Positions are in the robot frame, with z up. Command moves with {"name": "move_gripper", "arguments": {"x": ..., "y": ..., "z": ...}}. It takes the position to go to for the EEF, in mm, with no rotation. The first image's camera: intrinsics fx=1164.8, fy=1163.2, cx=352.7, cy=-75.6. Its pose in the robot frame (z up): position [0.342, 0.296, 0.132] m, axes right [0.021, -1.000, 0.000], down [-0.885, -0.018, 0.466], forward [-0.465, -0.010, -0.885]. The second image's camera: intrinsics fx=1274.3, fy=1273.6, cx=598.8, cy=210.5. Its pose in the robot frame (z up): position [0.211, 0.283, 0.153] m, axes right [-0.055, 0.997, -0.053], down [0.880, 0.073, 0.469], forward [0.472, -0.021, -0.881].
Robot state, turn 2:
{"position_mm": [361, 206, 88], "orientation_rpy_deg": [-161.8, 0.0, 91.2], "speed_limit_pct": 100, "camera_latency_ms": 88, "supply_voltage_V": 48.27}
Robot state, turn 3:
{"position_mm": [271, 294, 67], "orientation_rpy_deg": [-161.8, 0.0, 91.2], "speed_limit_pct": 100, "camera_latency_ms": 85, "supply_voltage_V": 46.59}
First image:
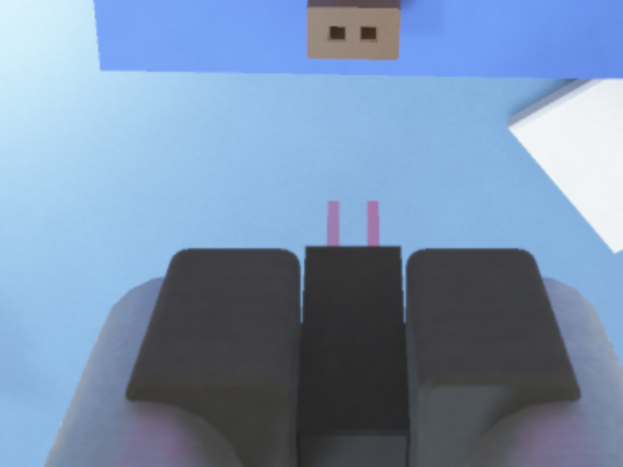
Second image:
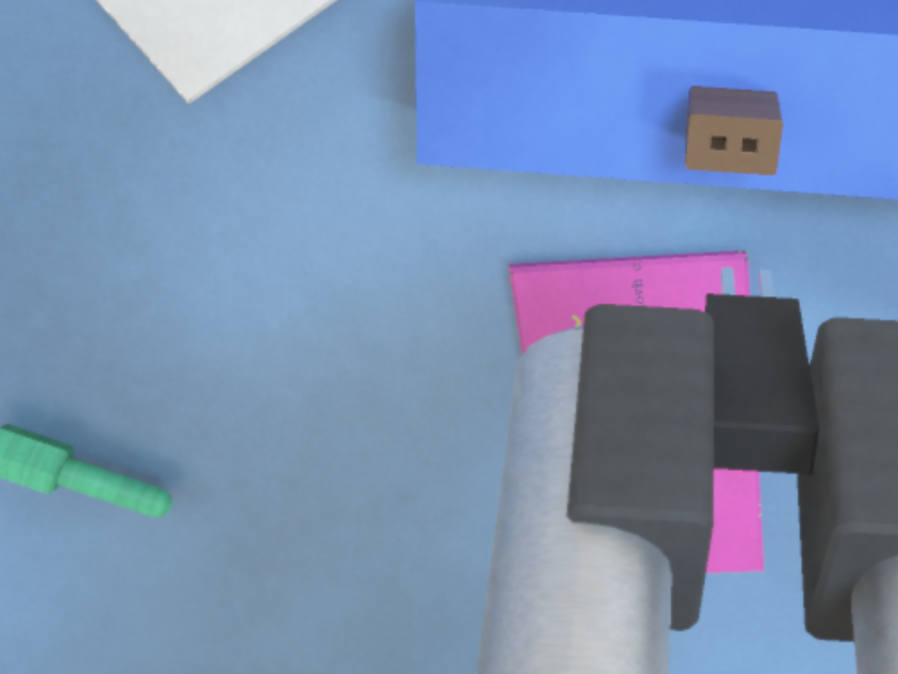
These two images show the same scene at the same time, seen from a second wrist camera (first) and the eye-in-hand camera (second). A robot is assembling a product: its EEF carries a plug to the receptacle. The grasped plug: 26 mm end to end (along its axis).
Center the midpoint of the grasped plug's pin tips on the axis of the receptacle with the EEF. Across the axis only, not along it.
{"name": "move_gripper", "arguments": {"x": 271, "y": 294, "z": 67}}
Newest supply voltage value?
46.59 V
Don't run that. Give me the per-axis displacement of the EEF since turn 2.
[-90, 88, -21]
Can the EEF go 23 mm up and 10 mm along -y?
{"name": "move_gripper", "arguments": {"x": 271, "y": 284, "z": 90}}
